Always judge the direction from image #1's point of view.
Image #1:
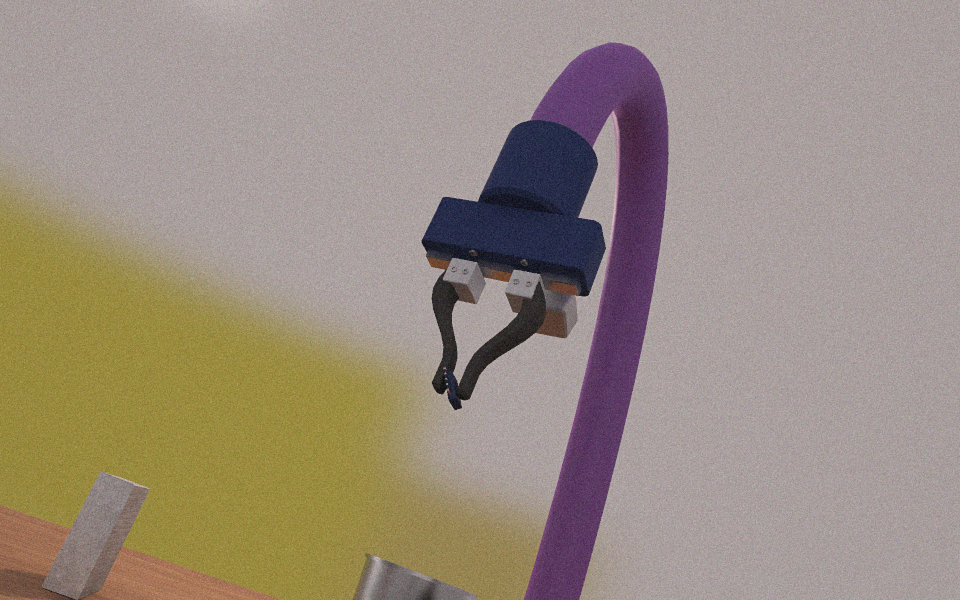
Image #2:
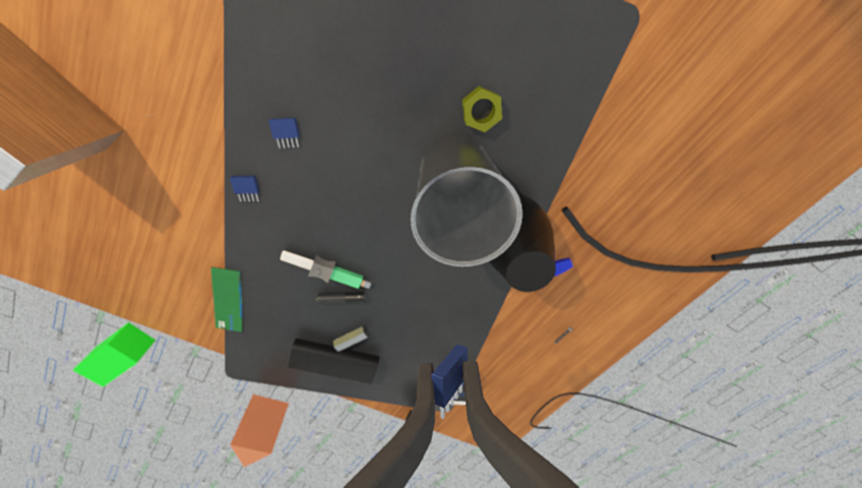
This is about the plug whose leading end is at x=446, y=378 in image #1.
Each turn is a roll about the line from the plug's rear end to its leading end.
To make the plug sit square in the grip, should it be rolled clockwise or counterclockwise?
clockwise
